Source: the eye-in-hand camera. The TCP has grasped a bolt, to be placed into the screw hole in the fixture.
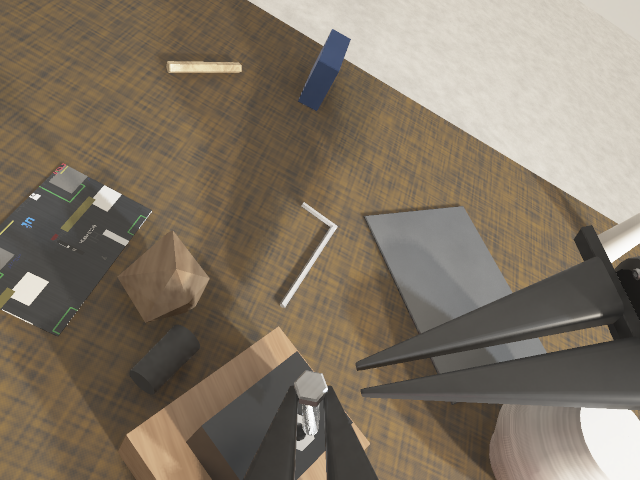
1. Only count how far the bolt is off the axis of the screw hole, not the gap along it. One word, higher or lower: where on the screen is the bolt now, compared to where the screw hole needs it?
lower
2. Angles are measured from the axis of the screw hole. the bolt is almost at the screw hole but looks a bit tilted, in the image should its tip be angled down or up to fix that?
its tip should be angled up.
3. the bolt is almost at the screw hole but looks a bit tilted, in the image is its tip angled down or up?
its tip is angled down.
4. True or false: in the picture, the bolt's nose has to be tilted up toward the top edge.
True
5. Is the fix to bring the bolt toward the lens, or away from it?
Toward the lens, 1.2 mm.
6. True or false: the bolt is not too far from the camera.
False
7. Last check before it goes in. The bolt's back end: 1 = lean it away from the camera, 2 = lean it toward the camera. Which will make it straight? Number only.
1
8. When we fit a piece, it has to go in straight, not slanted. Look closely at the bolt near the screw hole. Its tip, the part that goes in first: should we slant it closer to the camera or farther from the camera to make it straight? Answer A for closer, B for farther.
A
